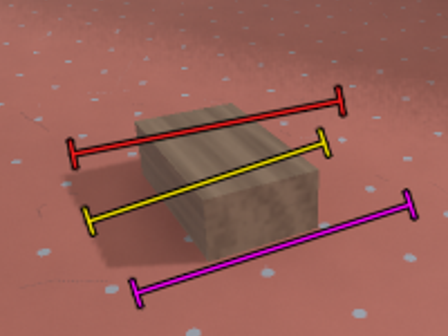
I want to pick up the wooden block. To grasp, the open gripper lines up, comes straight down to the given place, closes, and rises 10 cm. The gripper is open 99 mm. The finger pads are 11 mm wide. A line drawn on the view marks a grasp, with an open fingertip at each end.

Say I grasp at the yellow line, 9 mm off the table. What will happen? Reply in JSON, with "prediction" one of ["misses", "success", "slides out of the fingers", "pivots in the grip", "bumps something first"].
{"prediction": "success"}
